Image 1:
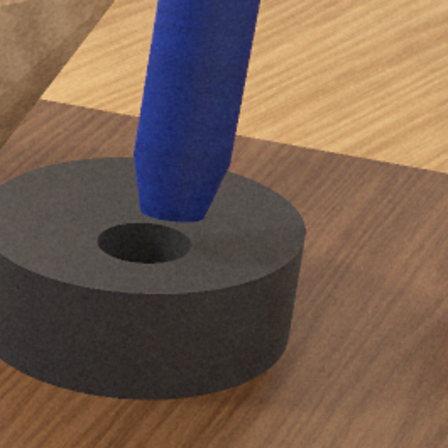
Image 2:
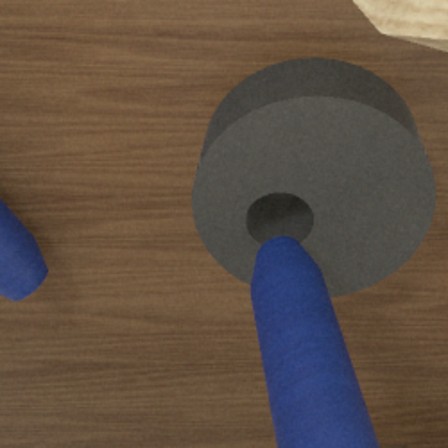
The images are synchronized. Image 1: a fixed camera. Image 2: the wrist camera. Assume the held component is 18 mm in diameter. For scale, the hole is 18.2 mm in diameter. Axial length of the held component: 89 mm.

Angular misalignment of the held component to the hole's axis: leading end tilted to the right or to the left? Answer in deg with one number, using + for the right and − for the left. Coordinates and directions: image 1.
-3.3
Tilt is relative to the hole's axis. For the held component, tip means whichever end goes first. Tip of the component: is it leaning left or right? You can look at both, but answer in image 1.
Left.
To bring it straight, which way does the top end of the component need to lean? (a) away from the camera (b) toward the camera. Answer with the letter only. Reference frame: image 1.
b
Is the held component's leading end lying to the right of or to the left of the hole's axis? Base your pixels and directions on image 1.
Right
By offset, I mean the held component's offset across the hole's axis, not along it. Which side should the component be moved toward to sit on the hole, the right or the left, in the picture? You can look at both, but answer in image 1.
left
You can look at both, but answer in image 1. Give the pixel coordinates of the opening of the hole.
x=144, y=242
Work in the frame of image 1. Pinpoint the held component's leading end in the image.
x=172, y=213
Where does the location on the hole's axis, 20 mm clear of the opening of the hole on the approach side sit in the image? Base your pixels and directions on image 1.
x=153, y=147
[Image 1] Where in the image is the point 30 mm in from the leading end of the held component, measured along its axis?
x=199, y=55
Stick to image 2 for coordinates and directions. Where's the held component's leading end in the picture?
x=279, y=255
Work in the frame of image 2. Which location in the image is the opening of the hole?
x=279, y=220
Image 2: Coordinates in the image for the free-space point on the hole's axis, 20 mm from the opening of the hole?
x=277, y=276
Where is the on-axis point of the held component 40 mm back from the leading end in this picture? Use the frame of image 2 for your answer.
x=314, y=392
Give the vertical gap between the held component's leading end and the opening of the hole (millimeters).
7.3 mm
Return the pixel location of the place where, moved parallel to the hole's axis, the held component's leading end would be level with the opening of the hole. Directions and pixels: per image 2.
x=280, y=236
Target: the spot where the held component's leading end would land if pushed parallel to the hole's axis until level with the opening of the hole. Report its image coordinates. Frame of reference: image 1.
x=168, y=248
